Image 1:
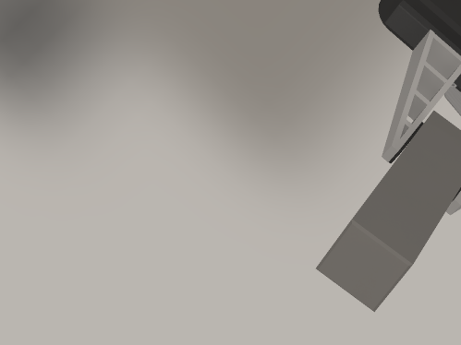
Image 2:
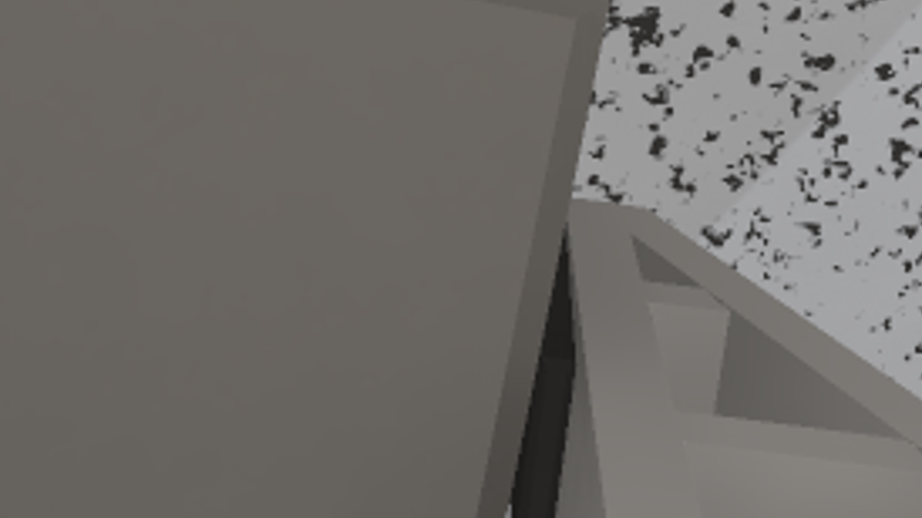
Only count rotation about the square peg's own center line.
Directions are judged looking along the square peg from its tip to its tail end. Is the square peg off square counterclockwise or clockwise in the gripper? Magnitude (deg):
Counterclockwise, 4.5 degrees

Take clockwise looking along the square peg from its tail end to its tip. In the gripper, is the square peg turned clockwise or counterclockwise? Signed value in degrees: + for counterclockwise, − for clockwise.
-4.5

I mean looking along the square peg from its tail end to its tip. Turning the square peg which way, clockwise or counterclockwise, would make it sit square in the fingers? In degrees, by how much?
Counterclockwise, 4.5 degrees
